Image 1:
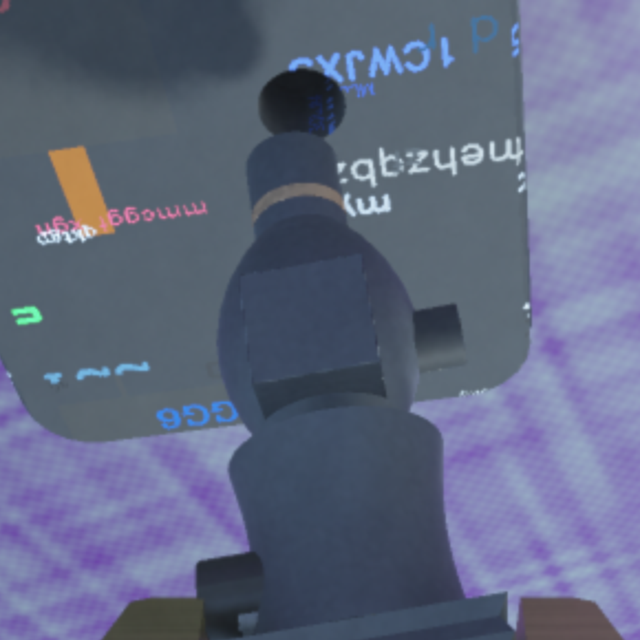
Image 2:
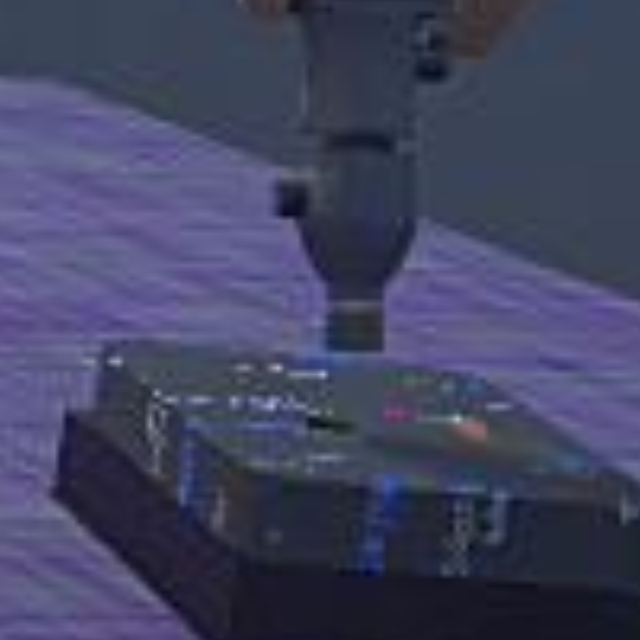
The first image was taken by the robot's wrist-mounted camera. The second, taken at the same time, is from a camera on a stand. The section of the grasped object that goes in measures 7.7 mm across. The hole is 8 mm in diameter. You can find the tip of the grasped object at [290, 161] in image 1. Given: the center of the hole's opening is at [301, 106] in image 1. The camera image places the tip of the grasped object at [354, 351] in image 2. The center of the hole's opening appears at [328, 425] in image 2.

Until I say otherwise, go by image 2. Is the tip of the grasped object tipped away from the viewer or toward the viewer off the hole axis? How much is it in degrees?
11° toward

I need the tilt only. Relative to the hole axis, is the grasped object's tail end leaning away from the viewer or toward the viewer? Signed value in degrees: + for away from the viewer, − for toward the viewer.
11

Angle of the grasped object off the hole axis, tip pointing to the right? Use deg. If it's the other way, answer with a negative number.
8

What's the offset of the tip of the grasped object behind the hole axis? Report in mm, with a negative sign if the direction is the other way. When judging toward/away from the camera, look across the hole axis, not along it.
-2.1

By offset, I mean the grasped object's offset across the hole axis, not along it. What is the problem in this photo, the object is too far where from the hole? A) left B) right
B

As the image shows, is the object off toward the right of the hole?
Yes
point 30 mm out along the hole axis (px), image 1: [313, 349]
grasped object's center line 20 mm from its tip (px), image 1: [322, 366]
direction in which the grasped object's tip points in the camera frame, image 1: [-0.14, -0.91, 0.40]
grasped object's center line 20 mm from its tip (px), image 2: [357, 196]
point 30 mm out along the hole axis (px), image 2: [365, 200]
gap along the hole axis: 10.6 mm
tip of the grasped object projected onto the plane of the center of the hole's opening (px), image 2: [341, 431]
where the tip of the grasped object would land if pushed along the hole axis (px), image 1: [287, 83]

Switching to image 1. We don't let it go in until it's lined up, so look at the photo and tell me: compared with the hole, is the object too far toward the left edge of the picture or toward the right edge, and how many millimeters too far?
Toward the left edge, 1.2 mm

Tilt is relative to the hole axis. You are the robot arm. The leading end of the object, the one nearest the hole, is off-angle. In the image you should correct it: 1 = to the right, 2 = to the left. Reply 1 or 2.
1

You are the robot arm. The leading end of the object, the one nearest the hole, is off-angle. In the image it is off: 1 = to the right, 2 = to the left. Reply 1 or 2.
2
